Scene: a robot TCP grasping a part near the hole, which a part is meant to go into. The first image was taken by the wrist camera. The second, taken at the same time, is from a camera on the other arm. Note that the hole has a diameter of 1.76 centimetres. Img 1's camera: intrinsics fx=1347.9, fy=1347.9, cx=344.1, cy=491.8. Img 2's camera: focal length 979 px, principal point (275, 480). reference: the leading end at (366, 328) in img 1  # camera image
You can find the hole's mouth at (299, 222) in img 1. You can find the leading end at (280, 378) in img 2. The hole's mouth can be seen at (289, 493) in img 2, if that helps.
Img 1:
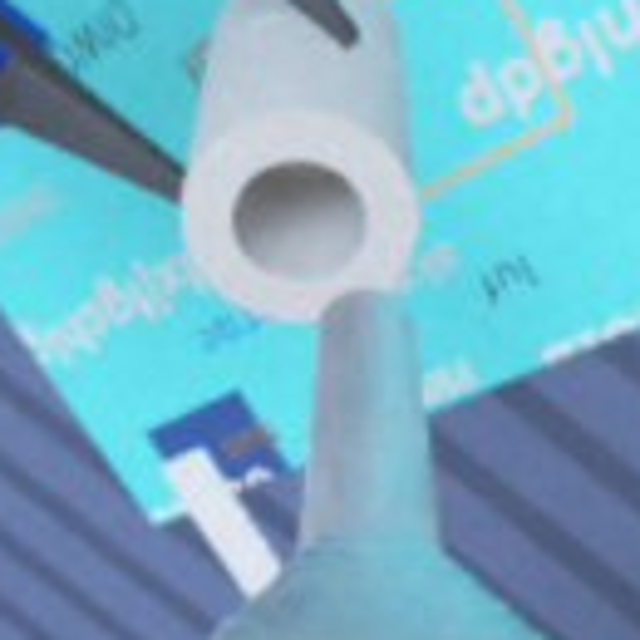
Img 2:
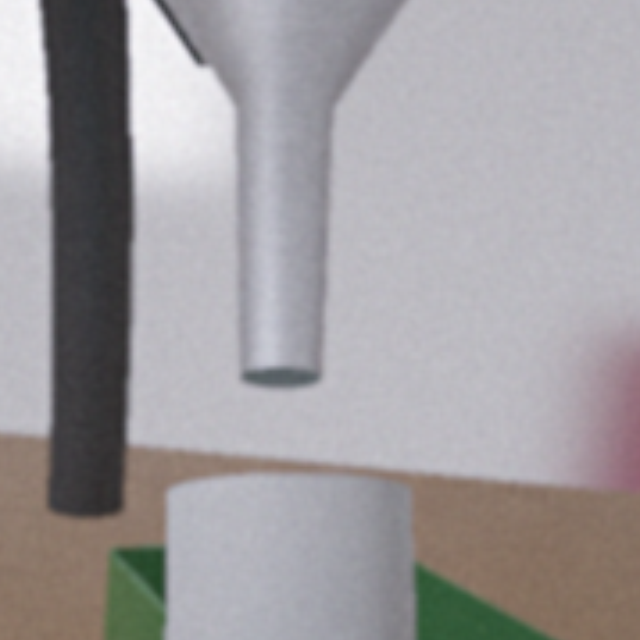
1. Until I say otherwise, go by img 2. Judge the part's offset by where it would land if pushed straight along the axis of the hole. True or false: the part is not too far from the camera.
False

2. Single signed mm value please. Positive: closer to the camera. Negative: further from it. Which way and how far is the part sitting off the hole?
-9

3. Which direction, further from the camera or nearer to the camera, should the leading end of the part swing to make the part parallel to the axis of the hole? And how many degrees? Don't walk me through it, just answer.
Further, 1°

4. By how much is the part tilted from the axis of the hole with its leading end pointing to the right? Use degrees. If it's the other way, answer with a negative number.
-1

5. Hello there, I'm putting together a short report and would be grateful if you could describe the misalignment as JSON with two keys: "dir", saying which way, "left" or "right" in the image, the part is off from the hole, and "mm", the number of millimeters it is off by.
{"dir": "left", "mm": 1}
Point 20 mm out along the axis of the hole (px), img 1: (295, 308)
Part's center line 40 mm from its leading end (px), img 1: (370, 565)
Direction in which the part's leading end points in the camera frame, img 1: [0.00, -0.67, 0.74]
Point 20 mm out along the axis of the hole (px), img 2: (287, 341)
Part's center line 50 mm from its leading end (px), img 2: (284, 50)
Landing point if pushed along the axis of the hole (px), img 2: (282, 503)
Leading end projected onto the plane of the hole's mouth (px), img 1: (364, 252)
